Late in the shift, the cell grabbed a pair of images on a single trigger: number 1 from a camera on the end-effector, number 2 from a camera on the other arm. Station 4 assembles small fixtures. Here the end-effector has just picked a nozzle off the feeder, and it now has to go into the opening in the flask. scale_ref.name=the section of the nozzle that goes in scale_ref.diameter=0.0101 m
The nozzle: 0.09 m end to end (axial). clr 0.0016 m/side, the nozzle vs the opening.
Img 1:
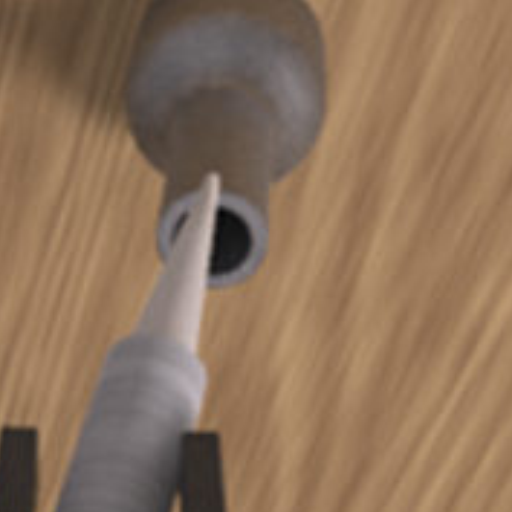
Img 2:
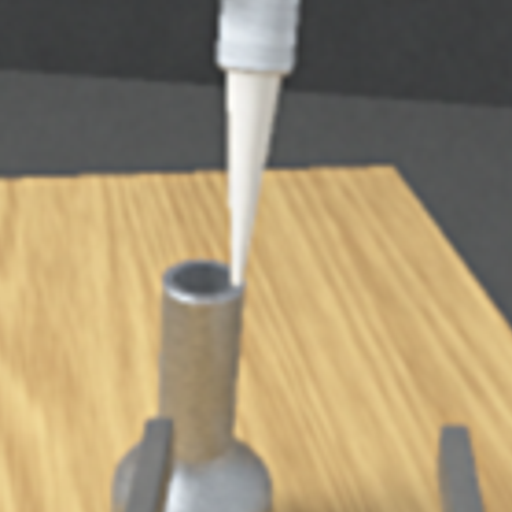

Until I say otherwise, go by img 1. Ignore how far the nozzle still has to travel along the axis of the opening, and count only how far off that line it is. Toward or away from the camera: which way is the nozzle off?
Toward the camera

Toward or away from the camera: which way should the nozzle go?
Away from the camera

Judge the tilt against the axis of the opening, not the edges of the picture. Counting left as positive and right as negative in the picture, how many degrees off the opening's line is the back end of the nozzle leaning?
7°

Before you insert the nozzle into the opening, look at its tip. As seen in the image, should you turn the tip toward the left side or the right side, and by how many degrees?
The left side, 7 degrees

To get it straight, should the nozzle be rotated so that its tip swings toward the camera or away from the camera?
Away from the camera
